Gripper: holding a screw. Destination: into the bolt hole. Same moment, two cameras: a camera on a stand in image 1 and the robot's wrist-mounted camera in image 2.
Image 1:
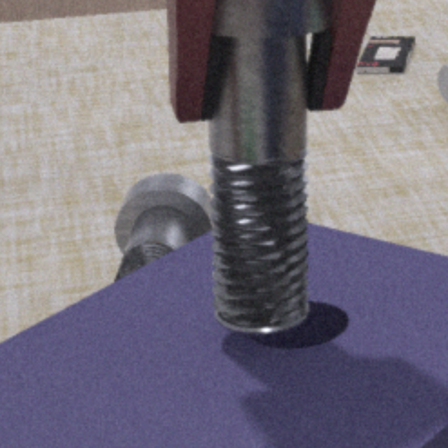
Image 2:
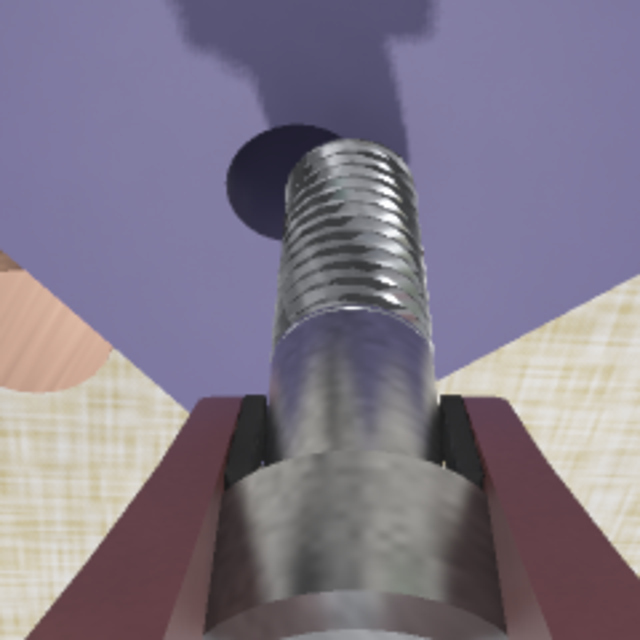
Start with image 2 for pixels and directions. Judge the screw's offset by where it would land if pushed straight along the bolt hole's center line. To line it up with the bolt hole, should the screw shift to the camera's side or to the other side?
the other side
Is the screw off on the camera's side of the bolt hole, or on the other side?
the camera's side
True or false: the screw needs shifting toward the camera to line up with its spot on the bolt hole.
False
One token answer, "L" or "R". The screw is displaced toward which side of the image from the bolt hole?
R
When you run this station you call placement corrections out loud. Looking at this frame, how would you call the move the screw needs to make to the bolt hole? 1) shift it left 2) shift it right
1
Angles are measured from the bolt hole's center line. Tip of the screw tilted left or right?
Right
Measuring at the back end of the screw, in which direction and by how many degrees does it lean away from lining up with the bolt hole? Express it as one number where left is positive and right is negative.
+4.2°
